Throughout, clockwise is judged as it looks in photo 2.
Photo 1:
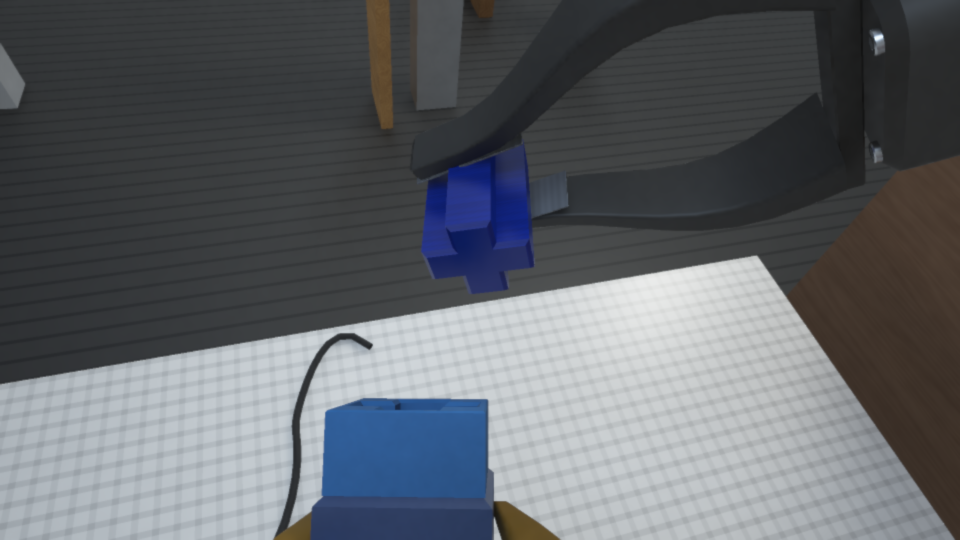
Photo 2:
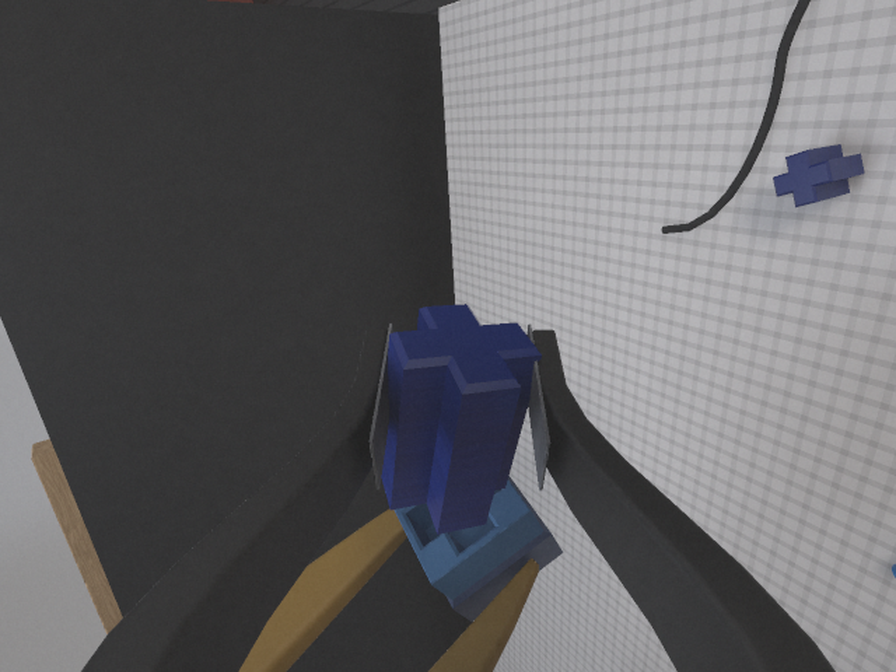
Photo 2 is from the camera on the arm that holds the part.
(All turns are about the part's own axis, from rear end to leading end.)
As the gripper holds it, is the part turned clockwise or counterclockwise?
Counterclockwise
